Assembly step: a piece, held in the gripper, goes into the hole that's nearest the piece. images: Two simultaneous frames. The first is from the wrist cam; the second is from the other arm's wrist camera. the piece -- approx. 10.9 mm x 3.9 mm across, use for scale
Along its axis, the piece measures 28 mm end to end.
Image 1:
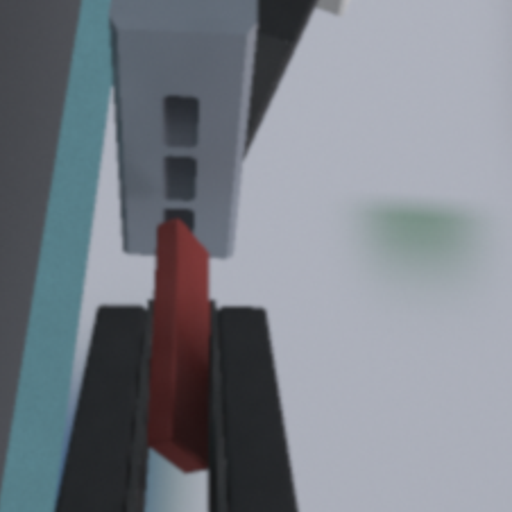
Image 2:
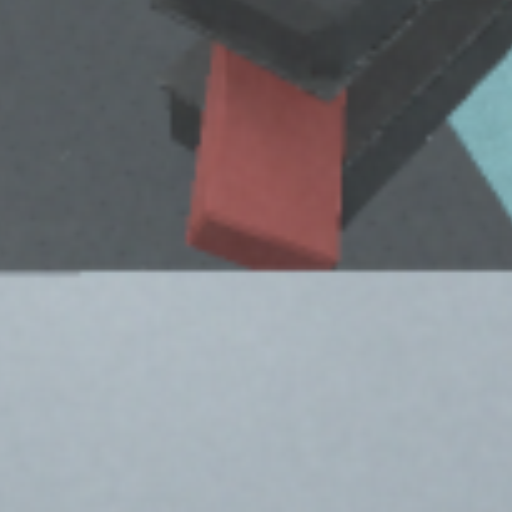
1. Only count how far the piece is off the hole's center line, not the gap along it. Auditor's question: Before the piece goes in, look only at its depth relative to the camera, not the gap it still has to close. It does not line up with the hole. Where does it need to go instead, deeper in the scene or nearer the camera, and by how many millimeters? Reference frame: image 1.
Nearer the camera, 2.0 mm
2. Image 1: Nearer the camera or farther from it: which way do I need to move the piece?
Nearer the camera.
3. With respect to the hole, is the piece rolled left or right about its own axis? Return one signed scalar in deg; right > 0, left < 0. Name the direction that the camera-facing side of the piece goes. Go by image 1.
-27
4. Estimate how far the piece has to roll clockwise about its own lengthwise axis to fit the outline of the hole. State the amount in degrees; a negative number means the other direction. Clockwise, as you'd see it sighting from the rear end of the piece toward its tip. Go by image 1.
27
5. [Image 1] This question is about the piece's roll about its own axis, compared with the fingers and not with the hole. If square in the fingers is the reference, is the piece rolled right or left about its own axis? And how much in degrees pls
Left, 27 degrees
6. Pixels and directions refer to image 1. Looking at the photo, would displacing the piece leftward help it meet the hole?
Yes
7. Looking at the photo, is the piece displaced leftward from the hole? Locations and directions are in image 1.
No
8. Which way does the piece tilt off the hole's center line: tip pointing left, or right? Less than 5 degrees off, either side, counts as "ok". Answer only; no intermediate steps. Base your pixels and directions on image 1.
ok
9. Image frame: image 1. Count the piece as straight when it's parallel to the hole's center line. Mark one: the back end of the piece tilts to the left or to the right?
right
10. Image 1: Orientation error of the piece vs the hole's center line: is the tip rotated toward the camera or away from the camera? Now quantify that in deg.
Away, 1 degree
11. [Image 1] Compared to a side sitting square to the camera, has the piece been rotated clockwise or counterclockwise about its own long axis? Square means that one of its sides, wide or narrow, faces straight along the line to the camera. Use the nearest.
Counterclockwise
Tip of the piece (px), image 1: [183, 237]
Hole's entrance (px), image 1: [179, 179]
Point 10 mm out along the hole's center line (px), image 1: [175, 241]
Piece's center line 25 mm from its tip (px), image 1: [178, 431]
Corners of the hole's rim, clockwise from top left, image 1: [161, 155], [197, 156], [195, 201], [161, 200]
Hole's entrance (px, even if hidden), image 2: [285, 364]
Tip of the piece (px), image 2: [261, 256]
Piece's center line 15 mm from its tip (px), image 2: [275, 104]
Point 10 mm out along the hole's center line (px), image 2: [291, 249]
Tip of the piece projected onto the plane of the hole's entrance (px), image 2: [254, 351]
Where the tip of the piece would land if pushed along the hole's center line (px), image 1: [186, 186]
